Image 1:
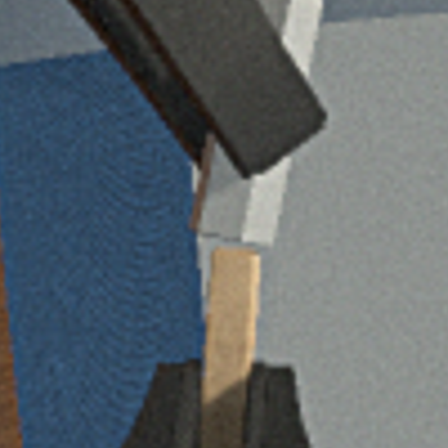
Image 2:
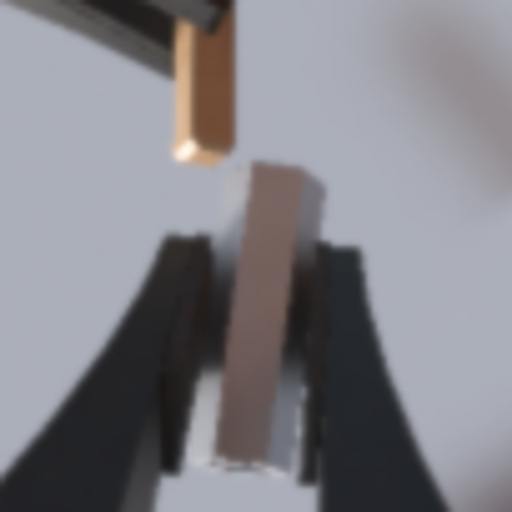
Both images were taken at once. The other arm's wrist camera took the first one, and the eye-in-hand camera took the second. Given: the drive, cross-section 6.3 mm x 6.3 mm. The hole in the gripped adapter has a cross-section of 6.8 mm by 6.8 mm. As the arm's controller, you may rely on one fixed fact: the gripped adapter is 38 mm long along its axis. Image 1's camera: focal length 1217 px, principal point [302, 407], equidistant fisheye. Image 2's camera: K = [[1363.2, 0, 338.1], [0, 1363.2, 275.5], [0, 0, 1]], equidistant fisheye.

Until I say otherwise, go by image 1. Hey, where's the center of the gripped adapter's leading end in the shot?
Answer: [230, 238]
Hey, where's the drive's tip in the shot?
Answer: [236, 249]
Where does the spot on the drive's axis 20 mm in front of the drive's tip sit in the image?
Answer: [247, 111]
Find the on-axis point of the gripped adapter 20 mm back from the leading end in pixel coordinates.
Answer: [256, 107]
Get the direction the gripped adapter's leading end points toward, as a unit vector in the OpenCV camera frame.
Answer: [-0.20, 0.97, 0.17]
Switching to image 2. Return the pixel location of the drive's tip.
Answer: [205, 158]
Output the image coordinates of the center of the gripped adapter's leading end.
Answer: [276, 177]
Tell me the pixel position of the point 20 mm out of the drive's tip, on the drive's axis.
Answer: [205, 304]
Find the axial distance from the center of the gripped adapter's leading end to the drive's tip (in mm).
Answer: 2
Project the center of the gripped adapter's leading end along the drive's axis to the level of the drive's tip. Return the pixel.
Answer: [276, 163]
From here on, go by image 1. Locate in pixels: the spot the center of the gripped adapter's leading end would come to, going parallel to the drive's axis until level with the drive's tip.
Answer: [229, 252]
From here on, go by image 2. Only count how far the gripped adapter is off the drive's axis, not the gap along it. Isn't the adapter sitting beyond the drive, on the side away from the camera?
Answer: Yes
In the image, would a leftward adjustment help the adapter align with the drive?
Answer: Yes
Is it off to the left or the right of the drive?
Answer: right
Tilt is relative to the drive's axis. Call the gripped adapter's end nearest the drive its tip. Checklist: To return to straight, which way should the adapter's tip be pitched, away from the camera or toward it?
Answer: The tip should be pitched 5° away from the camera.
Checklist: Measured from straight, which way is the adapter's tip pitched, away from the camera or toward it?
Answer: The tip is pitched 5° toward the camera.
